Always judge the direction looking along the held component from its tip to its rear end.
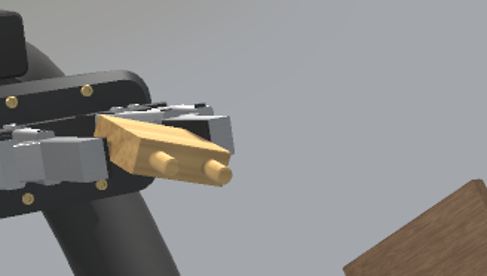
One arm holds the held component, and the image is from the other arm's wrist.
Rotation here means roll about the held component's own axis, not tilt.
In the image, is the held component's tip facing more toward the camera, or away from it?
Toward
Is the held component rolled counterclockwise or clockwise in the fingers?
Clockwise
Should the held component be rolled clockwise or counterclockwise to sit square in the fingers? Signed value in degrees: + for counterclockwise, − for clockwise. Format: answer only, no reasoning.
18
